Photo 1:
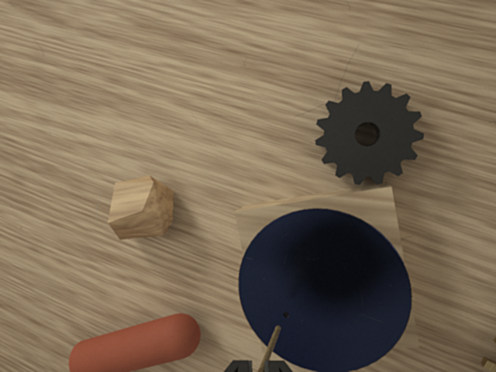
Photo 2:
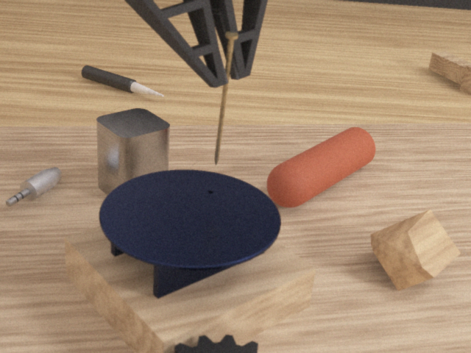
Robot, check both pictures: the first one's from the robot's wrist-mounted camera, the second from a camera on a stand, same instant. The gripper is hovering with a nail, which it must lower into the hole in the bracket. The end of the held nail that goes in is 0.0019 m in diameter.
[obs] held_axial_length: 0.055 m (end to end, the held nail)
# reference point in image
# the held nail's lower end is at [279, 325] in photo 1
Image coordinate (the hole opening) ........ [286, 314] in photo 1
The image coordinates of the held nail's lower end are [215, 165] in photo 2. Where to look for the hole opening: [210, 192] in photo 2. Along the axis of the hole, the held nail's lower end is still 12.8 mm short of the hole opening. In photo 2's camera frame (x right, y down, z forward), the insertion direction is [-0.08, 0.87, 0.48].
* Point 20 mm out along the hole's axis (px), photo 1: [277, 340]
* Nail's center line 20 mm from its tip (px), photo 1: [271, 346]
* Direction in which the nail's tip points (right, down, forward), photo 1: [0.22, 0.06, 0.97]
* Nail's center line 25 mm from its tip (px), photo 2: [222, 110]
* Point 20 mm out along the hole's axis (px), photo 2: [213, 146]
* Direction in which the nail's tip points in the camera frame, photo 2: [-0.12, 0.78, 0.62]
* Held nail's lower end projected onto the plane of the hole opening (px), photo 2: [213, 193]
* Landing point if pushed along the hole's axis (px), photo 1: [284, 310]
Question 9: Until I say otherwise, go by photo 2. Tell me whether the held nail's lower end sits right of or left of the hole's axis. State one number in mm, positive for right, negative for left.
1
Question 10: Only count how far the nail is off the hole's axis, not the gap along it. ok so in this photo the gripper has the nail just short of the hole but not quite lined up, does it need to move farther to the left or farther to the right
farther to the left
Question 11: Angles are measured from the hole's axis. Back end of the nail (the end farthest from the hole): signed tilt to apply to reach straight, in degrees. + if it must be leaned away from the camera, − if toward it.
10°
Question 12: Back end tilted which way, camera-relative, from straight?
Toward the camera.
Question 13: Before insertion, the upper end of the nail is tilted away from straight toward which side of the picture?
Right
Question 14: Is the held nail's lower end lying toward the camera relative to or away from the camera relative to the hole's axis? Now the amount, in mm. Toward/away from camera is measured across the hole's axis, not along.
Toward, 1 mm
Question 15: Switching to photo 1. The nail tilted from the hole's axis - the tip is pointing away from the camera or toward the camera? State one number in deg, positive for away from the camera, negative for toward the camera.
10
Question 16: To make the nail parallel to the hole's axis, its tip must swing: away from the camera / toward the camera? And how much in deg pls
Toward, 10°
